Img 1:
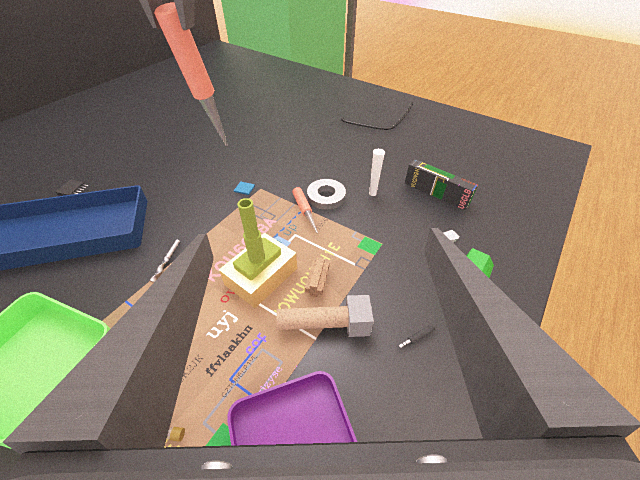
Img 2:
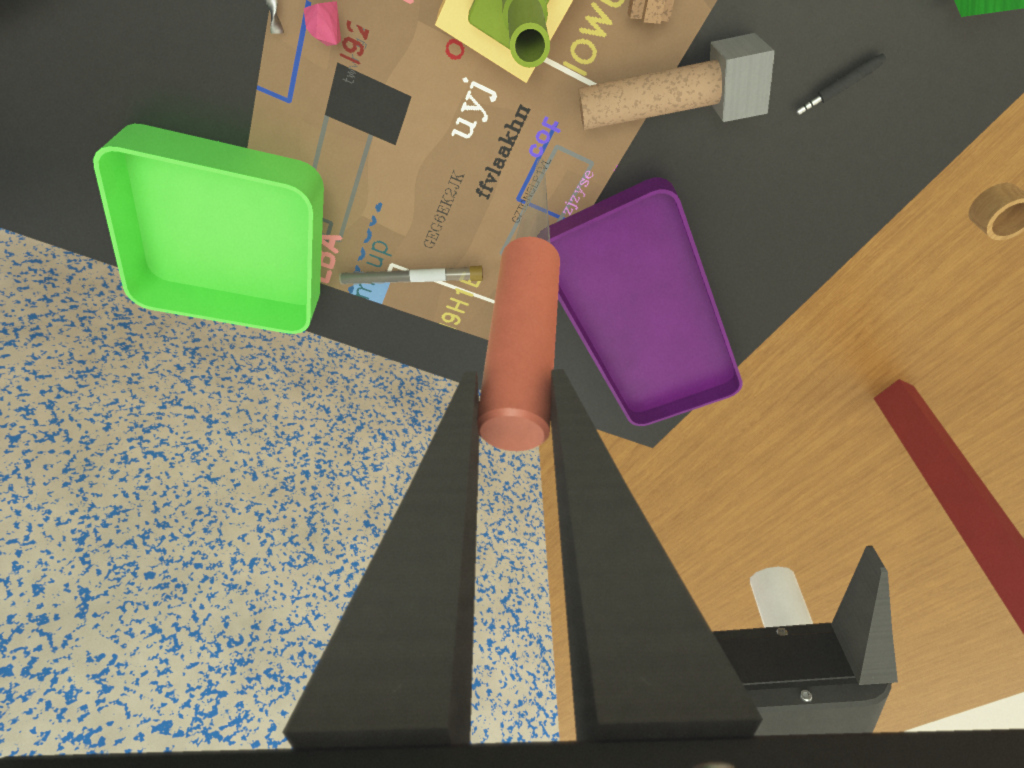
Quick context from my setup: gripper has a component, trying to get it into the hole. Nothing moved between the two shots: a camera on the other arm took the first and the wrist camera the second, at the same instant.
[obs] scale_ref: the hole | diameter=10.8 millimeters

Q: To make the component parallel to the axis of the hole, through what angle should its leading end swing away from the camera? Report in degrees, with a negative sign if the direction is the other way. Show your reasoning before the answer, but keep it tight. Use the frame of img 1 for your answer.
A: Leading end at [226, 145]
50 mm back along its center line: [199, 83]
If it were straight, that would be at [211, 78]
The difference has a component of 2.3 px nearer to the camera
At about 0.63 px/mm, that's 2.3 / 0.63 = 3.7 mm
Its rear end leans asin(3.7 / 50) = 4° that way, so its leading end points further from the camera
So: -4

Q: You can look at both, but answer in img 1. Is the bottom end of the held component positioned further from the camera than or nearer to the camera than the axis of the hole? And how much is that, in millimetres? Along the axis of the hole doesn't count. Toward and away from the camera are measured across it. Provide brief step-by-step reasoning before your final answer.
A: Img 1: leading end at [226, 145], hole at [245, 203]
Img 2: leading end at [541, 161], hole at [530, 45]
Let g be the gap along the axis, d the offset away from img 1's camera, and s the offset to the right in img 1
s ≈ -4.5 mm
In img 1 it looks 46.6 mm out along the axis: 0.76 g + 0.65 d + 0.01 s = 46.6
In img 2 it looks 29.2 mm out along the axis: 0.26 g - 0.94 d - 0.24 s = 29.2
Solving: g = 70.3 mm, d = -10.5 mm
So: 10.5 mm nearer

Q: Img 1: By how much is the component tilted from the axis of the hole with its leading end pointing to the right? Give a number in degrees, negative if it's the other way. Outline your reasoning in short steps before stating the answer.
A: Leading end at [226, 145]
50 mm back along its center line: [199, 83]
If it were straight, that would be at [211, 78]
The difference has a component of 12.2 px to the left
At about 1.56 px/mm, that's 12.2 / 1.56 = 7.8 mm
Its rear end leans asin(7.8 / 50) = 9° that way, so its leading end points to the right
So: 9
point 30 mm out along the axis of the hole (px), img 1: [239, 177]
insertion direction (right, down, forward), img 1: [0.00, 0.67, 0.74]
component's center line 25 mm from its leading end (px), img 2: [535, 214]
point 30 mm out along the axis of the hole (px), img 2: [534, 72]
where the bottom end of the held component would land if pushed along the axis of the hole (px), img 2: [530, 80]
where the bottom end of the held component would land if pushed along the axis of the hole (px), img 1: [242, 211]
